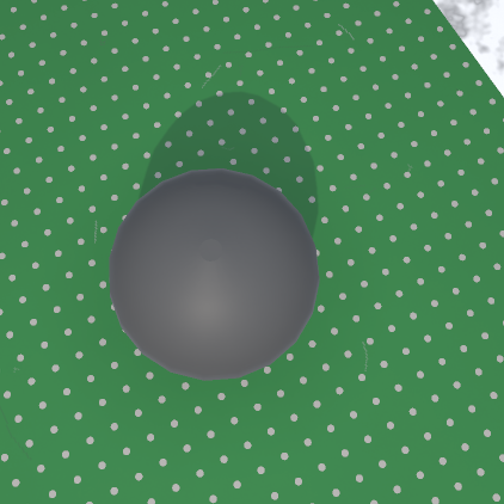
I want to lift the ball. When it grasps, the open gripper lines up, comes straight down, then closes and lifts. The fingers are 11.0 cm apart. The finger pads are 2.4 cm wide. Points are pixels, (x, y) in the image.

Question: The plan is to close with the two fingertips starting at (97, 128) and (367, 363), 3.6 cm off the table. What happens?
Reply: It's held firmly, and lifts cleanly.
